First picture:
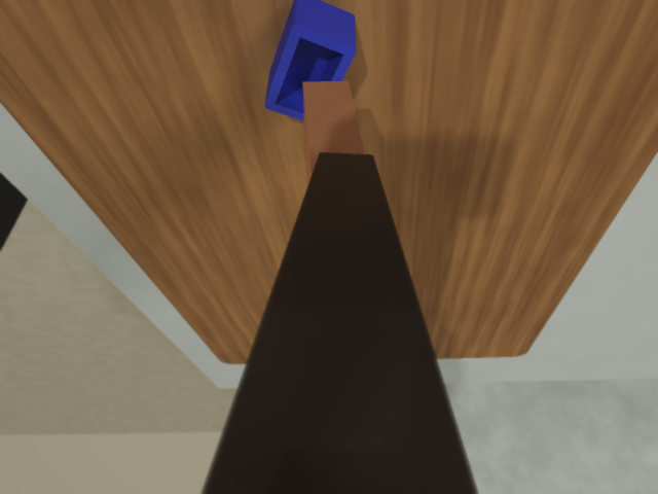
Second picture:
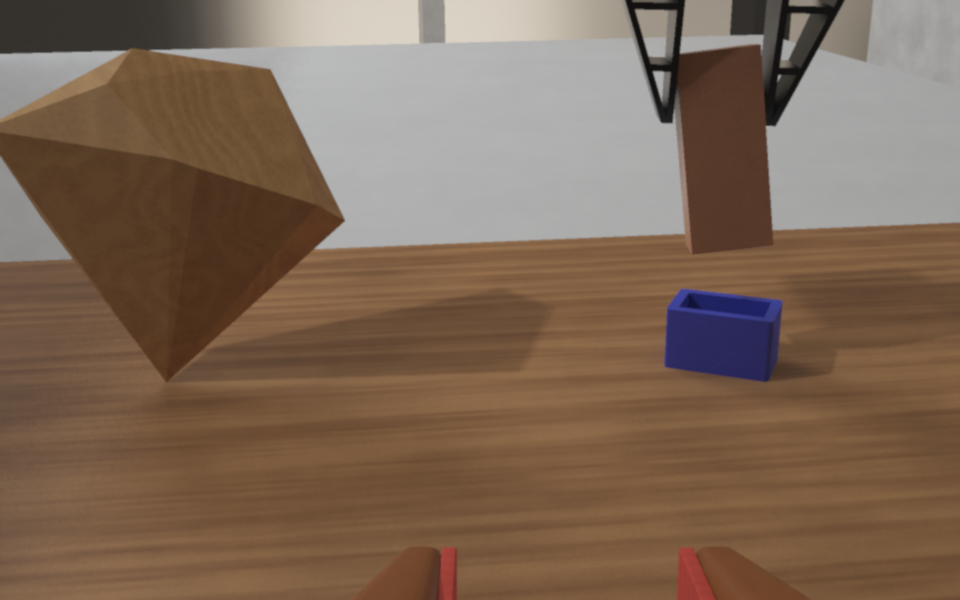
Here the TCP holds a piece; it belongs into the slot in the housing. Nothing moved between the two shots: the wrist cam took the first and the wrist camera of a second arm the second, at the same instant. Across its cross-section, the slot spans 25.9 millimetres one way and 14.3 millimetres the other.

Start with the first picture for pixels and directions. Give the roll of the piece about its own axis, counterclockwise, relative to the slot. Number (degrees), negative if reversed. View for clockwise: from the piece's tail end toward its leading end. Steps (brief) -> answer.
Across its leading end, its midline runs from [303, 119] to [346, 118]
Matched to the slot, that would run from [305, 112] to [344, 124]
So it's rolled about 21° counterclockwise
Final answer: +21
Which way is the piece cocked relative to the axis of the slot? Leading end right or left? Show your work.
Leading end at [325, 118]
10 mm back along its center line: [327, 138]
If it were straight, that would be at [324, 141]
The difference has a component of 3.2 px right
At about 3.44 px/mm, that's 3.2 / 3.44 = 0.9 mm
Its tail end leans asin(0.9 / 10) = 5° that way, so its leading end points left
Final answer: left
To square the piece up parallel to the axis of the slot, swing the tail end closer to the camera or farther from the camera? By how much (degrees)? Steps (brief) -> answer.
If it were straight, the piece would be seen about 39° from end-on
It's seen about 33° from end-on
Its tail end leans 39 - 33 = 6° closer to the camera, so its leading end points farther from the camera
Final answer: 6° farther
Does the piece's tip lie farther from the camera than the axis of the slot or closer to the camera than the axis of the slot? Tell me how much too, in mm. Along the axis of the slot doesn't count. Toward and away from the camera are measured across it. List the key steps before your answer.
The first picture: leading end at [325, 118], slot at [307, 80]
The second picture: leading end at [728, 245], slot at [725, 304]
Let g be the gap along the axis, d the offset away from the first picture's camera, and s the offset to the right in the first picture
s ≈ 6.1 mm
In the first picture it looks 10.4 mm out along the axis: 0.58 g + 0.82 d - 0.03 s = 10.4
In the second picture it looks 18.3 mm out along the axis: 0.94 g + 0.05 d + 0.33 s = 18.3
Solving: g = 17.3 mm, d = 0.7 mm
Final answer: 0.7 mm farther
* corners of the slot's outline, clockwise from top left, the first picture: [300, 37], [343, 54], [314, 117], [275, 103]
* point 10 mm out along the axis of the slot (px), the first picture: [306, 100]
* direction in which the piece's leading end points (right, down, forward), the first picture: [-0.09, -0.74, 0.66]
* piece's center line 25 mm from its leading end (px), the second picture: [722, 166]
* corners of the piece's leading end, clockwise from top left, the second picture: [685, 246], [764, 237], [773, 245], [692, 254]
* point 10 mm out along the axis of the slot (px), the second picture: [727, 274]
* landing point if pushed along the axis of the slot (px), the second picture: [725, 298]
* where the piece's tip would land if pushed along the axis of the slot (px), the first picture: [326, 84]
